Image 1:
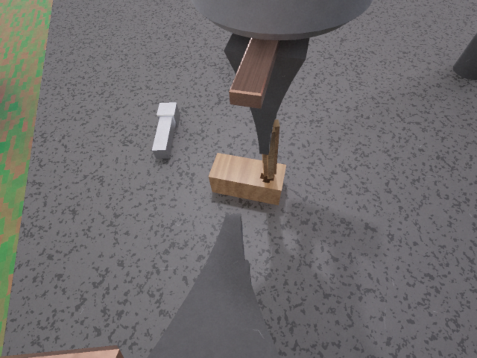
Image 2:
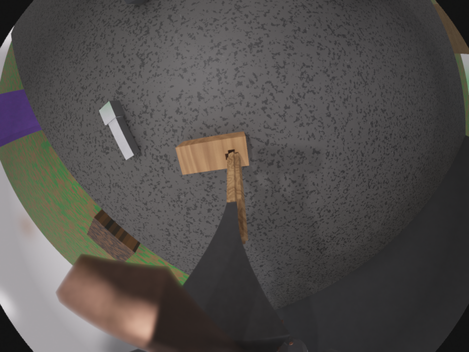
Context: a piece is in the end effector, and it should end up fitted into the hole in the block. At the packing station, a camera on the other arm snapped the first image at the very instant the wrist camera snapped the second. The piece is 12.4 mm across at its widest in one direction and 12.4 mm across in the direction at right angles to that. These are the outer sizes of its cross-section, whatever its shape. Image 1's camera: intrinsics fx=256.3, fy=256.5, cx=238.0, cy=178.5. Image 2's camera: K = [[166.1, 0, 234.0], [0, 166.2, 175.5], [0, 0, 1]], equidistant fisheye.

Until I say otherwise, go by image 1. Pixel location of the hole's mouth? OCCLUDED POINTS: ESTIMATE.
[267, 176]

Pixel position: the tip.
[269, 172]

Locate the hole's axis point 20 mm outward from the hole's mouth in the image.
[268, 165]

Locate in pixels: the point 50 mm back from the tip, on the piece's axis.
[269, 152]

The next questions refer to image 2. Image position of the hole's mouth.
[232, 156]

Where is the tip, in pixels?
[233, 157]

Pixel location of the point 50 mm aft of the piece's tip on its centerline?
[235, 191]

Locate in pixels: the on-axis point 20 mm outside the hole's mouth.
[231, 162]

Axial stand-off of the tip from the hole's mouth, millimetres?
6.6 mm

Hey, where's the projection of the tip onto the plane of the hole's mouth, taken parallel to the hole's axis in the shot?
[233, 155]

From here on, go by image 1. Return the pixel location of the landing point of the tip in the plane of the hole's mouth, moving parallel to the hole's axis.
[269, 176]

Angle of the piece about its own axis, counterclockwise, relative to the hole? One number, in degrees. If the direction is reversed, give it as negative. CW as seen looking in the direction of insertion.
21.2

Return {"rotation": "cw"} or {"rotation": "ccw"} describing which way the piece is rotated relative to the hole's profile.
{"rotation": "ccw"}

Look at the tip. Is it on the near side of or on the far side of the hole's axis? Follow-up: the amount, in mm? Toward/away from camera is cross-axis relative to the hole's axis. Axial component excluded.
Far side, 0.5 mm

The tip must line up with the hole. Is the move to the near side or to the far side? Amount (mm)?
Near side, 0.5 mm

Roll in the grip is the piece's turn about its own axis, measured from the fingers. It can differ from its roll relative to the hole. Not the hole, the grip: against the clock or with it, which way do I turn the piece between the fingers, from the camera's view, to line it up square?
with

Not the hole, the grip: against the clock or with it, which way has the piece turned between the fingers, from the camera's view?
against

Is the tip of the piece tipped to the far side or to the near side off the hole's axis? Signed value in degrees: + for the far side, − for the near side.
15.0

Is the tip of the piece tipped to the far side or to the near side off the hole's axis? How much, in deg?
Far side, 15.0 deg

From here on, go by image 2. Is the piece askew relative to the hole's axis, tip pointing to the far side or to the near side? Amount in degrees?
Near side, 15.0 deg

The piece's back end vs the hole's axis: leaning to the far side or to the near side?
Far side
